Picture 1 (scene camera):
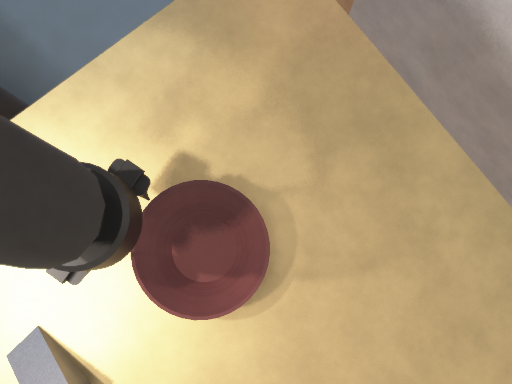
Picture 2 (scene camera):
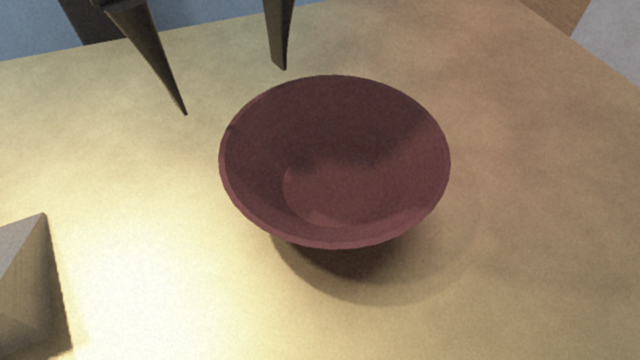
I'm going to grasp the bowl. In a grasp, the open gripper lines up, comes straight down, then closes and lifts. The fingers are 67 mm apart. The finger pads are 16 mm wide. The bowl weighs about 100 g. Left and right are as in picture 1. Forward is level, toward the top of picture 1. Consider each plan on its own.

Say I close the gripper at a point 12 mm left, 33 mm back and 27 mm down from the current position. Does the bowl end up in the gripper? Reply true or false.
false

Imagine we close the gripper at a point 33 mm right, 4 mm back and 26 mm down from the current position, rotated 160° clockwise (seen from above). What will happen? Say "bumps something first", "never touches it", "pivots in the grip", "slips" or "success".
bumps something first

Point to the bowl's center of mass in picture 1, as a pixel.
(202, 249)
